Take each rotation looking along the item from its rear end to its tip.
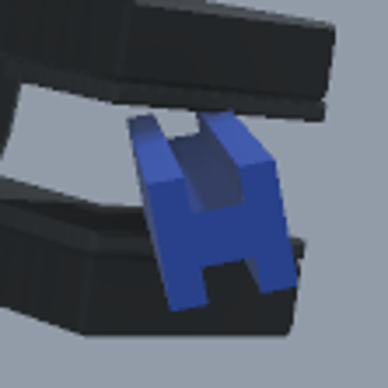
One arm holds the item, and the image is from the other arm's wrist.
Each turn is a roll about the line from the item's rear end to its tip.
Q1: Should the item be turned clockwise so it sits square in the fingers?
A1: No
